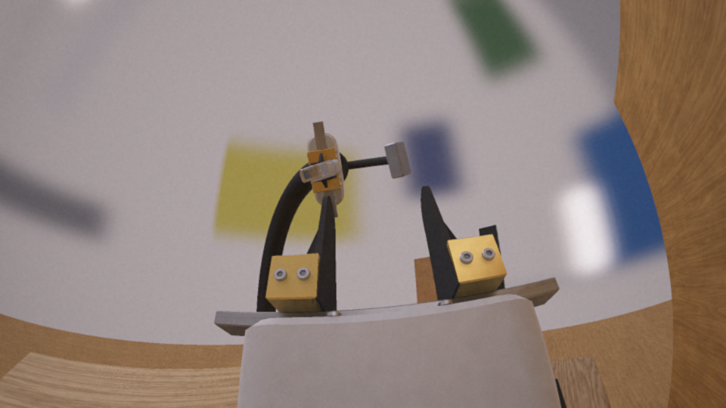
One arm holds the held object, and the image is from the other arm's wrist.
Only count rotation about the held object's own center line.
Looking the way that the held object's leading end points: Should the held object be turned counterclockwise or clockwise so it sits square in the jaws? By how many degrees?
9 deg counterclockwise
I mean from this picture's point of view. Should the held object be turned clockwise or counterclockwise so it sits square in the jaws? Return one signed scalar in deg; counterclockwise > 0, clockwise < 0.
-9
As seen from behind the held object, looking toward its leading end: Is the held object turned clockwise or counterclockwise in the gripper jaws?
Clockwise
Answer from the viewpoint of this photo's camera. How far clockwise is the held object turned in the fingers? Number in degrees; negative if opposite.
-9
